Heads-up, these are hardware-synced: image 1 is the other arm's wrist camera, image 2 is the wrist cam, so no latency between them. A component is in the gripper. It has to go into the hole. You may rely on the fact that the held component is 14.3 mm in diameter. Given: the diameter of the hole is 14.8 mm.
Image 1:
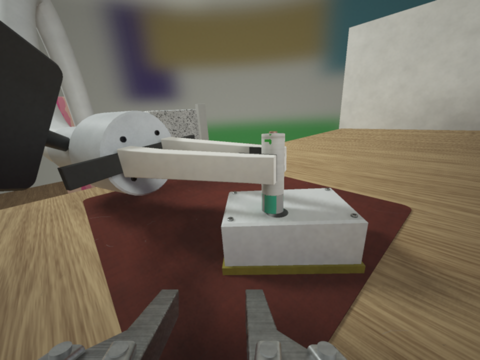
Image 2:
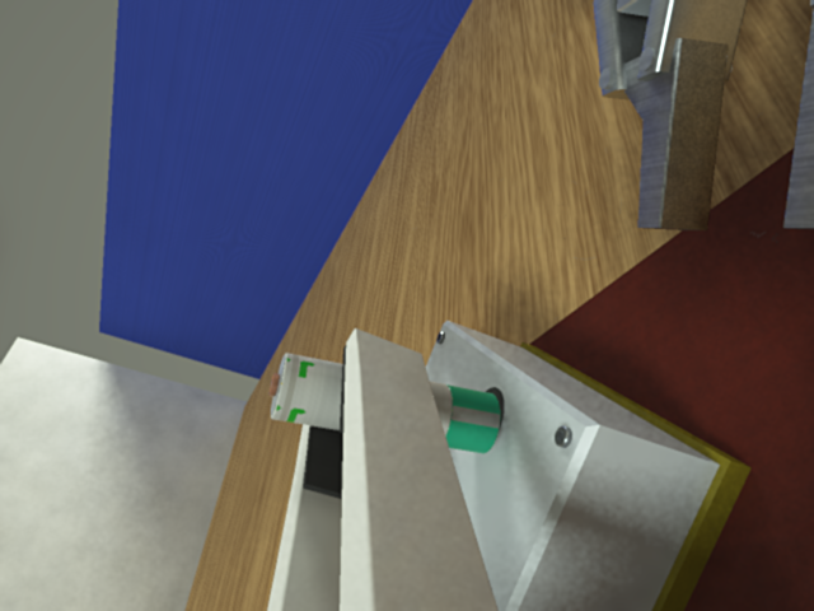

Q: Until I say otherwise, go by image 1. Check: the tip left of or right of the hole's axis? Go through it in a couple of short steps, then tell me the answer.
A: Tip at [272, 210], hole at [276, 212]
Gap along the axis ≈ 0.9 mm
Pushed straight in, it lands at [272, 211]
Its miss has a component of 4.5 px left
Scale that way ≈ 1.52 px/mm
Offset = 4.5 / 1.52 = 3.0 mm
Final answer: left

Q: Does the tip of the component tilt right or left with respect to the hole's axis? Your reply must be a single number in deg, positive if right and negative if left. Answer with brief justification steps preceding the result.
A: Tip at [272, 210]
50 mm back along its center line: [273, 133]
If it were straight, that would be at [272, 134]
The difference has a component of 0.8 px right
At about 1.69 px/mm, that's 0.8 / 1.69 = 0.5 mm
Its back end leans asin(0.5 / 50) = 1° that way, so its tip points left
Final answer: -1

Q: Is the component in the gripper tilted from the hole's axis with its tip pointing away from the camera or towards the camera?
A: towards

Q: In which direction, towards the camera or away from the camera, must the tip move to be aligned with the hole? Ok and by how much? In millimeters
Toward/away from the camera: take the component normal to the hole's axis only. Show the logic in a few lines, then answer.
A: Image 1: tip at [272, 210], hole at [276, 212]
Image 2: tip at [487, 423], hole at [487, 416]
Let g be the gap along the axis, d the offset away from image 1's camera, and s the offset to the right in image 1
s ≈ -3.0 mm
In image 1 it looks 1.1 mm out along the axis: 0.88 g + 0.47 d + 0.01 s = 1.1
In image 2 it looks 1.6 mm across the axis (down is positive): 0.93 d - 0.37 s = 1.6
Solving: g = 1.0 mm, d = 0.5 mm
Final answer: towards, 0.5 mm
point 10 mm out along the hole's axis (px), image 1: [277, 198]
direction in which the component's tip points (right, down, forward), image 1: [0.03, 0.98, 0.21]
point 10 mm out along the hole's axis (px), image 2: [451, 405]
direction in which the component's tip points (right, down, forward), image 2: [0.94, 0.22, 0.26]
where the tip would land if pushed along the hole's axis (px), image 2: [490, 424]
